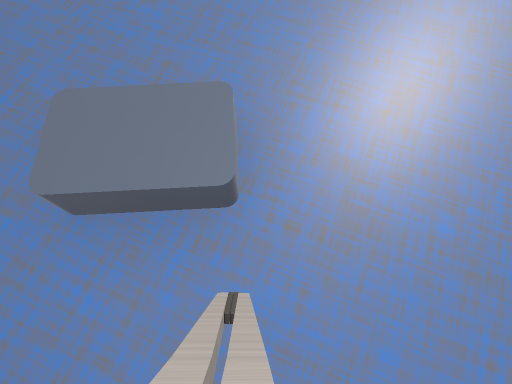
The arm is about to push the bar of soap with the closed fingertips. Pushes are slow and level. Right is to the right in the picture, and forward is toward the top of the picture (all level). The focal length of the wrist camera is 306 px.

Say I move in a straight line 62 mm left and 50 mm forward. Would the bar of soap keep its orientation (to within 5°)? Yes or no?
No

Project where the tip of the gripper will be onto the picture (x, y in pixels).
(97, 176)
